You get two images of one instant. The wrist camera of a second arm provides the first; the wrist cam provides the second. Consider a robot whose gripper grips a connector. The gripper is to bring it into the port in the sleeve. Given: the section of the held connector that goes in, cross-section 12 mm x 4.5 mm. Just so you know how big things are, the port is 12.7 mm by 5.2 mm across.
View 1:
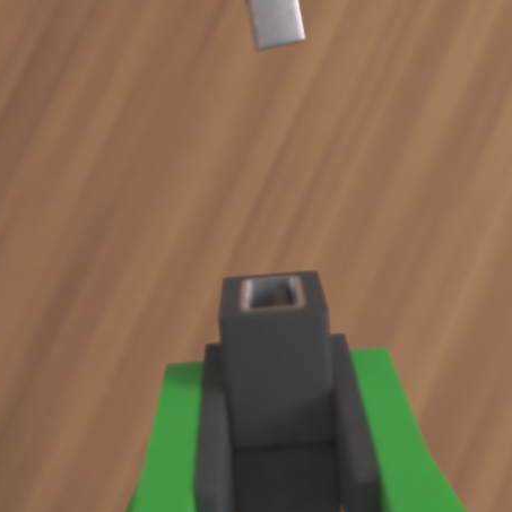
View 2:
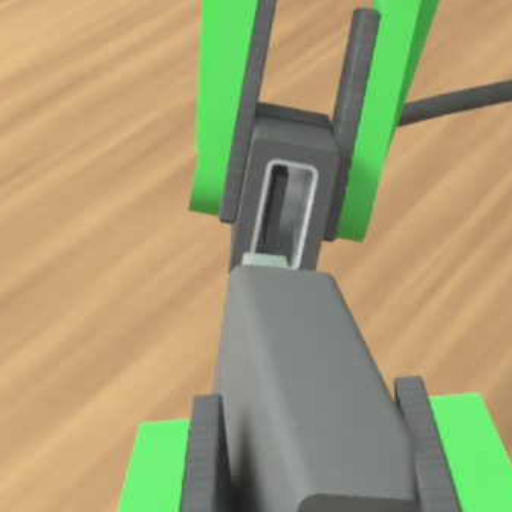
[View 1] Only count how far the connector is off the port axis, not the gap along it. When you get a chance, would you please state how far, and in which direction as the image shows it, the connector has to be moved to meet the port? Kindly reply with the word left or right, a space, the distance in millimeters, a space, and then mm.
left 2.6 mm
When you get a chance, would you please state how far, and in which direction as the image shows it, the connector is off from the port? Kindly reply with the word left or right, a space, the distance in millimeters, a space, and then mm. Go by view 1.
right 2.6 mm
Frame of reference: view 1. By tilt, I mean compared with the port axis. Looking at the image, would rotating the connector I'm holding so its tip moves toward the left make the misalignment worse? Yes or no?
No
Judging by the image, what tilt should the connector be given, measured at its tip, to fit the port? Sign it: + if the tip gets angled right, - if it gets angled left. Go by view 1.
-7°
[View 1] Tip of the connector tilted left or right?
Right
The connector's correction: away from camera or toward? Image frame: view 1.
Toward the camera.
